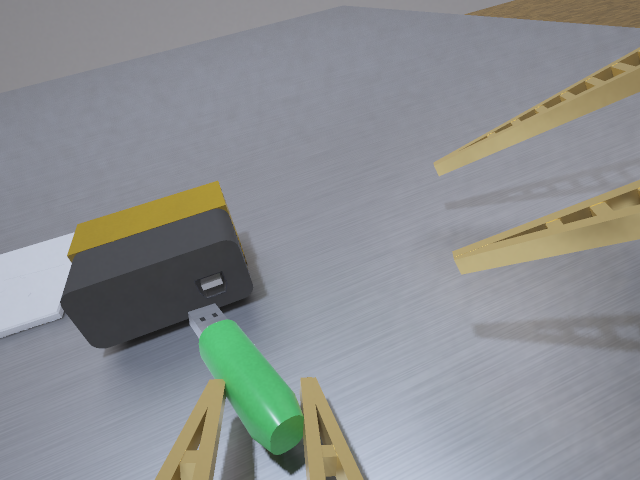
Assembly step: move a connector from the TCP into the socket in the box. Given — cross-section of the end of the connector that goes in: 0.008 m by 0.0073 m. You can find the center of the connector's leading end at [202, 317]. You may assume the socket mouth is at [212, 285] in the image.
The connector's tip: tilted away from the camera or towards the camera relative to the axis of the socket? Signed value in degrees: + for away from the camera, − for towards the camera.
5
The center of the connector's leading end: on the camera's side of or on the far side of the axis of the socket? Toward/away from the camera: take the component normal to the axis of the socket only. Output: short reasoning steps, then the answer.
Tip at [202, 317], socket at [212, 285]
Gap along the axis ≈ 11.2 mm
Pushed straight in, it lands at [199, 294]
Its miss has a component of 5.8 px away from the camera
Scale that way ≈ 2.53 px/mm
Offset = 5.8 / 2.53 = 2.3 mm
Answer: far side
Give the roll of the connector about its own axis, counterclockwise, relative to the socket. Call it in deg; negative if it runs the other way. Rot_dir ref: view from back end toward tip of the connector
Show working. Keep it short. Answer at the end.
Across its tip, its midline runs from [189, 322] to [215, 313]
Matched to the socket, that would run from [190, 324] to [214, 310]
So it's rolled about 15° clockwise
Answer: -15
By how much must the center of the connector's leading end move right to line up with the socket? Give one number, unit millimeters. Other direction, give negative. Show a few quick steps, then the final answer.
Tip at [202, 317], socket at [212, 285]
Gap along the axis ≈ 11.2 mm
Pushed straight in, it lands at [199, 294]
Its miss has a component of 14.1 px left
Scale that way ≈ 3.32 px/mm
Offset = 14.1 / 3.32 = 4.2 mm
Answer: 4.2
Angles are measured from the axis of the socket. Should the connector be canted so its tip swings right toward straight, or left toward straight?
Right
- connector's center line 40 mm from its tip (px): [269, 409]
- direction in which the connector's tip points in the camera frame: [-0.58, -0.37, 0.73]
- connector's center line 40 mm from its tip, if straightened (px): [219, 440]
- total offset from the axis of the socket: 4.8 mm
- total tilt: 17°
